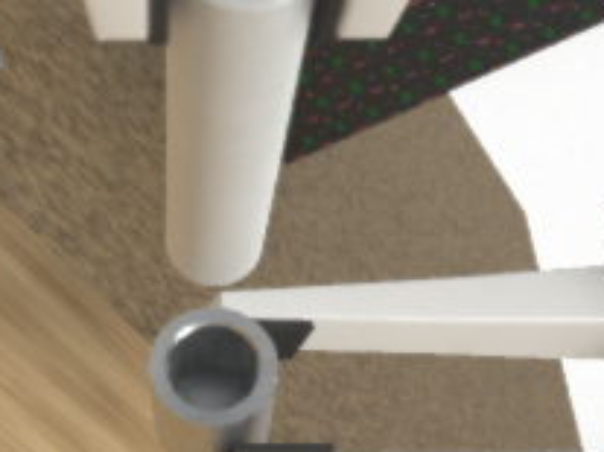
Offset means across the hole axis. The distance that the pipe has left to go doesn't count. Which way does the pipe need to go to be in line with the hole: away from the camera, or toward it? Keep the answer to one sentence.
It needs to go toward the camera.

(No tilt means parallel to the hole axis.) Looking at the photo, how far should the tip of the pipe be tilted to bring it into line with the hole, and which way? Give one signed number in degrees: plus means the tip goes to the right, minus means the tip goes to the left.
2°

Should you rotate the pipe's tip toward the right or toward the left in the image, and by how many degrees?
Toward the right, 2°

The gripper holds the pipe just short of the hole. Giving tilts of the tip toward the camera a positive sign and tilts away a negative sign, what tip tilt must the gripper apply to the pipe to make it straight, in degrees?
+8°

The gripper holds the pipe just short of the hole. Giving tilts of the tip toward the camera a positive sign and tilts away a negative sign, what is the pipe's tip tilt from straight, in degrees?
-8°
